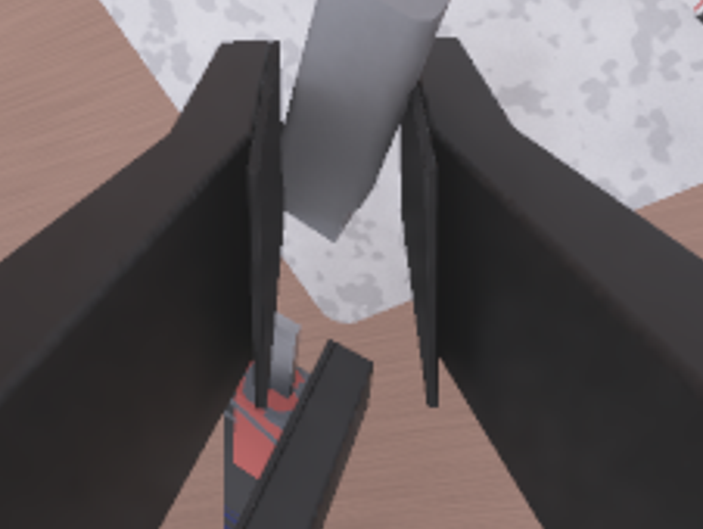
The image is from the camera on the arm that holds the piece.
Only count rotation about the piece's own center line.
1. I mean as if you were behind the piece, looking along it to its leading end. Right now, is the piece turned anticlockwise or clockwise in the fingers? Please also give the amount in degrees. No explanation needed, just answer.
31° clockwise
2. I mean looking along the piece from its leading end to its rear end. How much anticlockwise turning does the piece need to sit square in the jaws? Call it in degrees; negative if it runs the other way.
-31
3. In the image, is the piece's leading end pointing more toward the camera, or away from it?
Away
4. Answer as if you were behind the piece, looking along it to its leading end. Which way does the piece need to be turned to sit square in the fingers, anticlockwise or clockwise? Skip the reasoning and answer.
Anticlockwise
